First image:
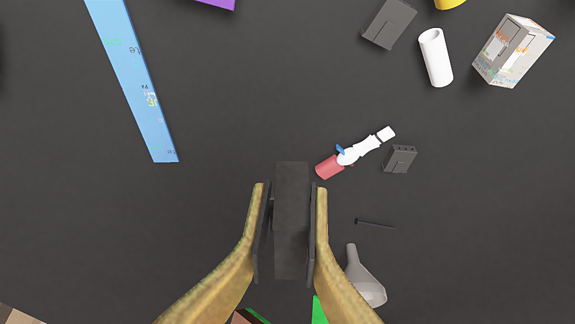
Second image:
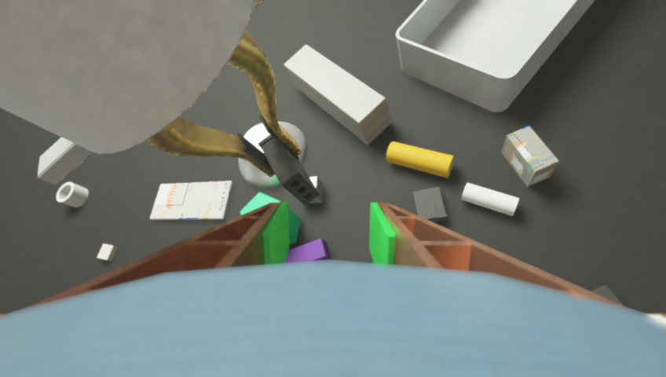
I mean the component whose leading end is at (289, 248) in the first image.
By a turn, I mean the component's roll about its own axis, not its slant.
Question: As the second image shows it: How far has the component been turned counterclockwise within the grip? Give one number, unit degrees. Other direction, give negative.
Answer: -4

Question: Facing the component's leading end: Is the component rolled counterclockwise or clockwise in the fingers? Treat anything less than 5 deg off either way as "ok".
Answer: ok

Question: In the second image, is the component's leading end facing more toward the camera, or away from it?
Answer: toward
